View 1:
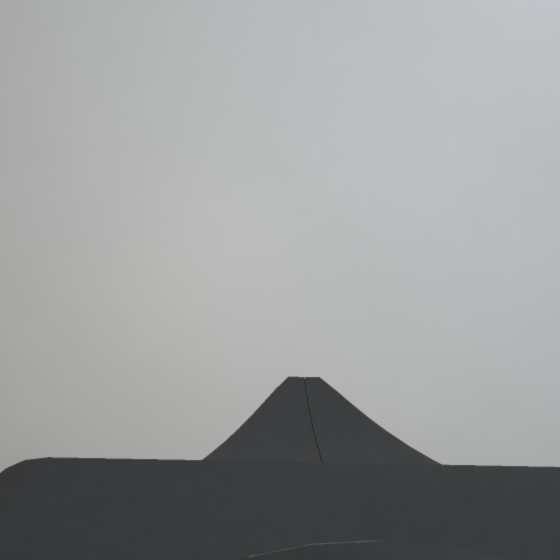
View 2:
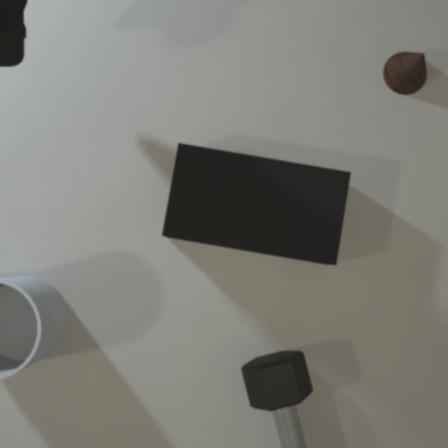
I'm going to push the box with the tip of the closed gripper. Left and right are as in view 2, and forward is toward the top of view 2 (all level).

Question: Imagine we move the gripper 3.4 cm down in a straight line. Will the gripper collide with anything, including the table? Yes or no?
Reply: No
